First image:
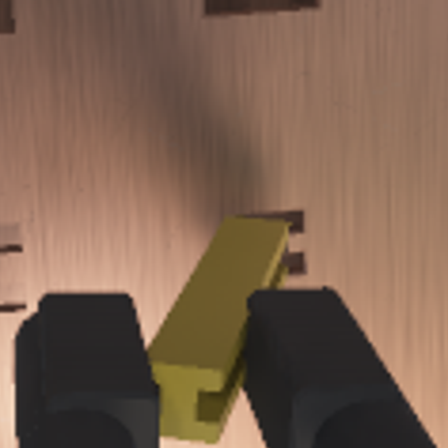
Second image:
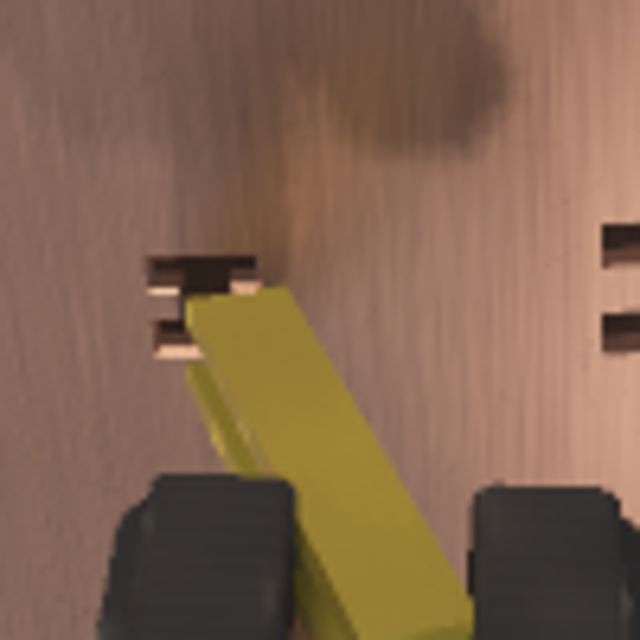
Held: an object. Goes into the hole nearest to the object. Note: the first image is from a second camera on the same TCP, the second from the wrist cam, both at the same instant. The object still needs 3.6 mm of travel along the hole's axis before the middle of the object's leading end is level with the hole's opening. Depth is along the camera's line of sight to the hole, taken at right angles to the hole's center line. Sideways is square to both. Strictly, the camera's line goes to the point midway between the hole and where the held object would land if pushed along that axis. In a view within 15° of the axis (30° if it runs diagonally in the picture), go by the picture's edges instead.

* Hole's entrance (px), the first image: [271, 245]
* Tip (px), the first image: [255, 248]
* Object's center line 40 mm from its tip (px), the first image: [192, 375]
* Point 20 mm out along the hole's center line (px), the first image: [301, 299]
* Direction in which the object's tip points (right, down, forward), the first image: [0.34, -0.18, 0.92]
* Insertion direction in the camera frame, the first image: [0.00, -0.17, 0.98]
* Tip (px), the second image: [236, 337]
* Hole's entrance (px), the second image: [206, 304]
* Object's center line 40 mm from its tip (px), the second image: [388, 621]
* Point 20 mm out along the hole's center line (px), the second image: [184, 438]
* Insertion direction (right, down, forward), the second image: [0.13, -0.48, 0.87]
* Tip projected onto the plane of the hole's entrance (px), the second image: [239, 314]
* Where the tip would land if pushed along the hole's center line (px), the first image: [251, 240]
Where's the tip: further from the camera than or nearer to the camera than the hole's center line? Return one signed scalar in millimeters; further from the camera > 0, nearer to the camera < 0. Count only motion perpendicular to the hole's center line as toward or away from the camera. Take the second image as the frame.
0.5
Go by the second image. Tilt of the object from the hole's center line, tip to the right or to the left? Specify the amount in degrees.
Left, 19°
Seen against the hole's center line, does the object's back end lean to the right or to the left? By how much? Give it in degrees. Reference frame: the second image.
Right, 19°
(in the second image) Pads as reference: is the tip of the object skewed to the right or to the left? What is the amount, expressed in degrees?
Left, 20°
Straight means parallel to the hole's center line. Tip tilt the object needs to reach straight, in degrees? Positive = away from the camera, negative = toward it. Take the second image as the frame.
-4°
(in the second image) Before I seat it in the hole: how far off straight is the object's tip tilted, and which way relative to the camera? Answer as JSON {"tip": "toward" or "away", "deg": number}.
{"tip": "away", "deg": 4}
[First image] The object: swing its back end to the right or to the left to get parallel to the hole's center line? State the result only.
Right
